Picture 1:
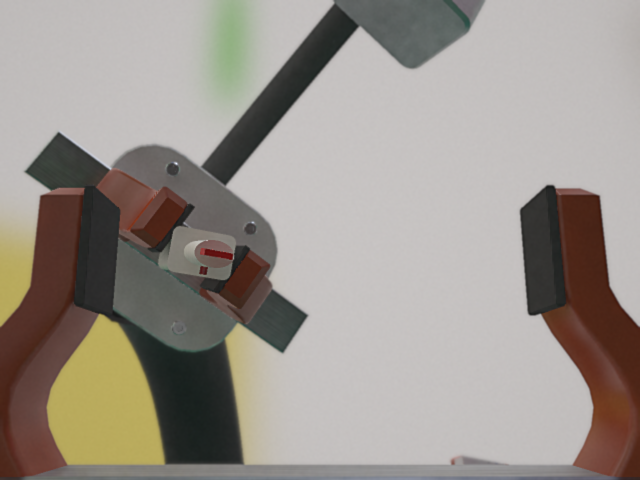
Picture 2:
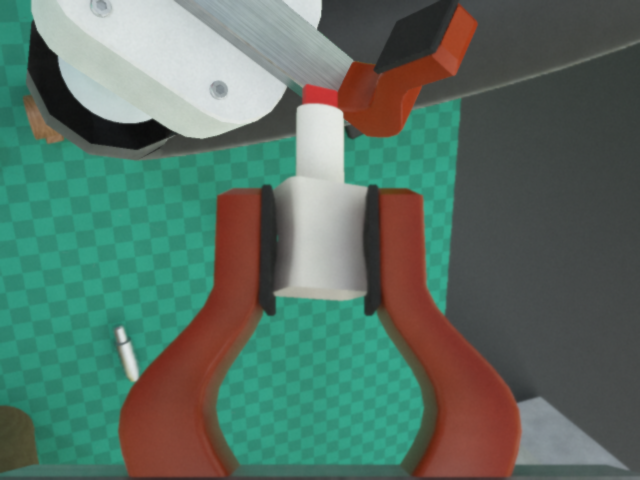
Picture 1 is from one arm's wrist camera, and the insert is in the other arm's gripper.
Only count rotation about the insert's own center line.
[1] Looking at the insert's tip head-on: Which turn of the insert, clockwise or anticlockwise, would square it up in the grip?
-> clockwise

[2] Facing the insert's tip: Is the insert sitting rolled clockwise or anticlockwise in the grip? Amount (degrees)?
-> 26 degrees anticlockwise

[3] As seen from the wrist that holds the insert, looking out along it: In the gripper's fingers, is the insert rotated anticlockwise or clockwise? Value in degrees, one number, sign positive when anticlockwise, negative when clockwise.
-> -26
